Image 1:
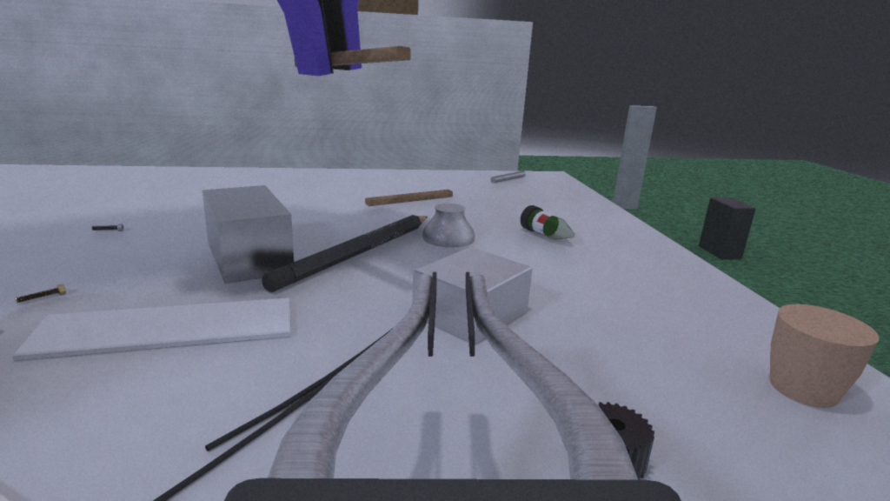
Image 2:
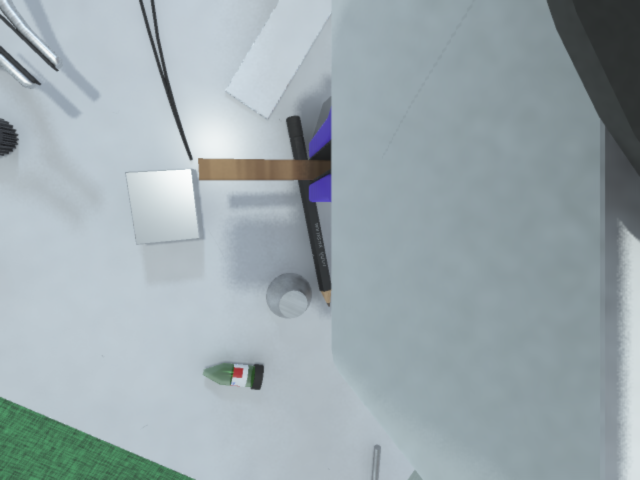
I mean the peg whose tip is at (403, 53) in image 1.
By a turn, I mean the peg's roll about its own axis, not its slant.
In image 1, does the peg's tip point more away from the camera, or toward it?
toward
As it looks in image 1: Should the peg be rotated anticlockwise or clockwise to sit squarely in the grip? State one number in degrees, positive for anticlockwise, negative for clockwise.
+11.4
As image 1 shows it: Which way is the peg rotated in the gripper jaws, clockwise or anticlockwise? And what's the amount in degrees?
clockwise, 11.4°
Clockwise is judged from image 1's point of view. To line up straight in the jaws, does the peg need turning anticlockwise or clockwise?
anticlockwise
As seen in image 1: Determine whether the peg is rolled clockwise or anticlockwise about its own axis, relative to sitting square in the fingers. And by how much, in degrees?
clockwise, 11.4°
